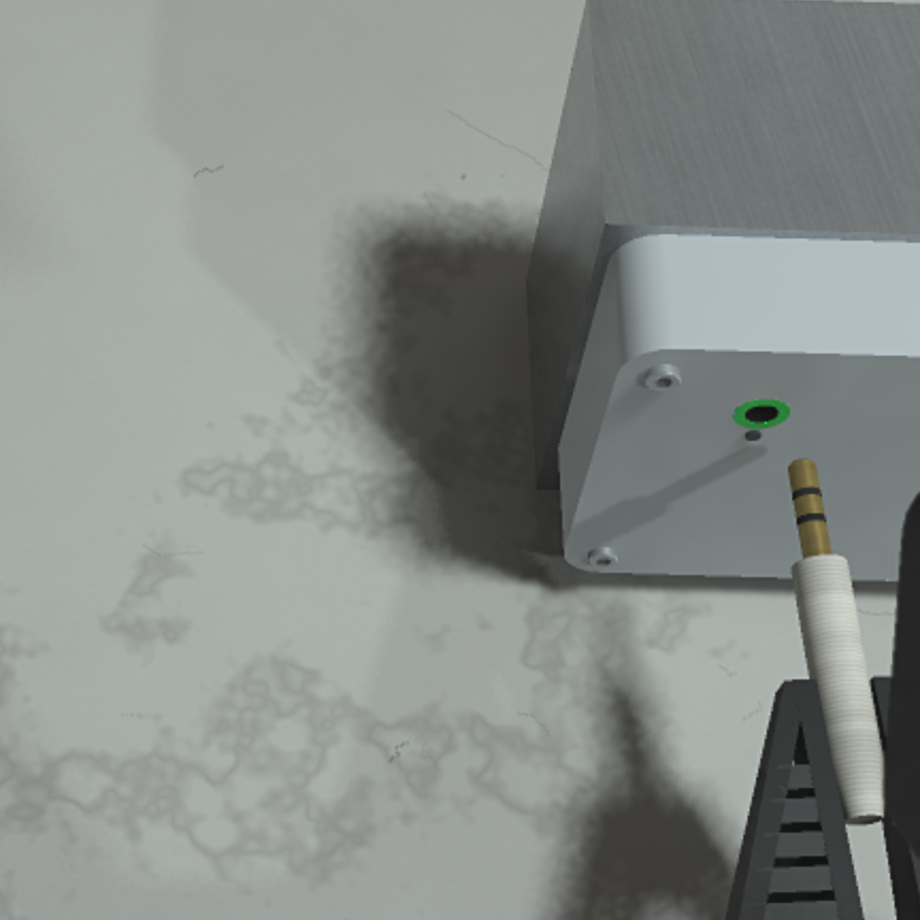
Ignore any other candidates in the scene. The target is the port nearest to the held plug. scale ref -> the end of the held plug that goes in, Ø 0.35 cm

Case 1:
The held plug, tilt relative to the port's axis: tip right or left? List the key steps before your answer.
Tip at (801, 462)
30 mm back along its center line: (840, 689)
If it were straight, that would be at (828, 681)
The difference has a component of 11.3 px right
At about 8.7 px/mm, that's 11.3 / 8.7 = 1.3 mm
Its rear end leans asin(1.3 / 30) = 2° that way, so its tip points left
Final answer: Left
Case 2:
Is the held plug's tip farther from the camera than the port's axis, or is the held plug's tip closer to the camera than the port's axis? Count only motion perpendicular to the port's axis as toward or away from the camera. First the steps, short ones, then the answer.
Tip at (801, 462), port at (761, 413)
Gap along the axis ≈ 4.5 mm
Pushed straight in, it lands at (797, 432)
Its miss has a component of 22.3 px farther from the camera
Scale that way ≈ 4.11 px/mm
Offset = 22.3 / 4.11 = 5.4 mm
Final answer: Farther
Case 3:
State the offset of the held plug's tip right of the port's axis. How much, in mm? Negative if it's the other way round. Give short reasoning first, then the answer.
Tip at (801, 462), port at (761, 413)
Gap along the axis ≈ 4.5 mm
Pushed straight in, it lands at (797, 432)
Its miss has a component of 33.0 px right
Scale that way ≈ 8.17 px/mm
Offset = 33.0 / 8.17 = 4.0 mm
Final answer: 4.0
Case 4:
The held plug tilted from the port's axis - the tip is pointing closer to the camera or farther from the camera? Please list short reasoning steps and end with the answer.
If it were straight, the held plug would be seen about 60° from end-on
It's seen about 66° from end-on
Its rear end leans 66 - 60 = 6° farther from the camera, so its tip points closer to the camera
Final answer: Closer
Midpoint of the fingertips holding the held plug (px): (839, 684)
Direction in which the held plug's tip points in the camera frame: [-0.05, -0.90, 0.44]
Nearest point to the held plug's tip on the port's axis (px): (765, 444)
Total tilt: 6 deg
